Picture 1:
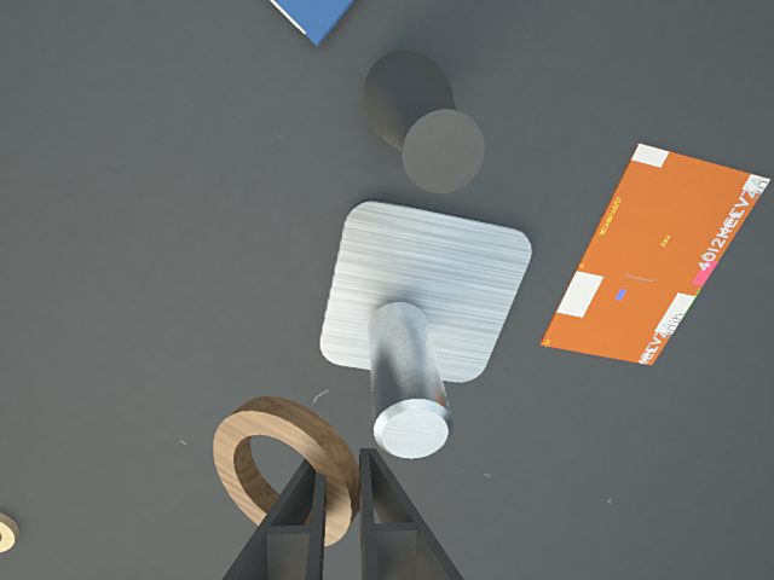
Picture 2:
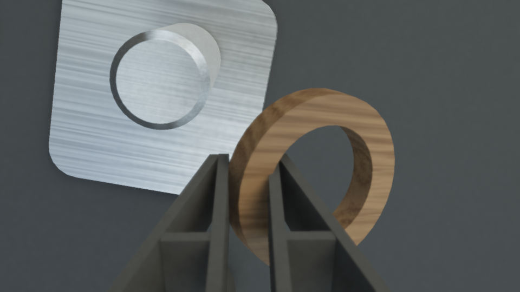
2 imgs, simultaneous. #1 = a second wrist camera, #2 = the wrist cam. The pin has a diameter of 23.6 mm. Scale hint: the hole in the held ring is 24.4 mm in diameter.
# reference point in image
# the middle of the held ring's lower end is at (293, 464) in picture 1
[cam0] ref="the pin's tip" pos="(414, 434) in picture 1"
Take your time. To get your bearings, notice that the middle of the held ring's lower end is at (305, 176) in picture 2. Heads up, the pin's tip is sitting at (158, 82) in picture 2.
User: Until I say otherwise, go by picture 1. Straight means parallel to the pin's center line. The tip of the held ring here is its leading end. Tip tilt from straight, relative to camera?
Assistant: 7° away from the camera.

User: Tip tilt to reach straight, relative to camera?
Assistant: 7° toward the camera.

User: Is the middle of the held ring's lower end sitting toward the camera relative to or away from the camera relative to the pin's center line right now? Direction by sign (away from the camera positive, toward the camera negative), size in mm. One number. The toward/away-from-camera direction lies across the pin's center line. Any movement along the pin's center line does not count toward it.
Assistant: -17

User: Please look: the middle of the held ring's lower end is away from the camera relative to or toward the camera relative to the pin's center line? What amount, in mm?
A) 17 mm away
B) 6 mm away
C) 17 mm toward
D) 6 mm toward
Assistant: C

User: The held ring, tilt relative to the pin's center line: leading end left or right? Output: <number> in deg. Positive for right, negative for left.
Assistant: 28

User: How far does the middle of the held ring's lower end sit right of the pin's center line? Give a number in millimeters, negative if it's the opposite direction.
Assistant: -31
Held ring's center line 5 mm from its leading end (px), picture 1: (280, 479)
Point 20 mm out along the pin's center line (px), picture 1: (423, 492)
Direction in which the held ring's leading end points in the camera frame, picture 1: [0.41, -0.35, 0.84]
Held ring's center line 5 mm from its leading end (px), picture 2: (319, 185)
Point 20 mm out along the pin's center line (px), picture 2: (142, 96)
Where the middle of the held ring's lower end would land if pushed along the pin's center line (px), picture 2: (295, 147)
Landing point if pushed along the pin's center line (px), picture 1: (302, 394)

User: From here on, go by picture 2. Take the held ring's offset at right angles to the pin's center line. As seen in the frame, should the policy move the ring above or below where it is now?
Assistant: Above
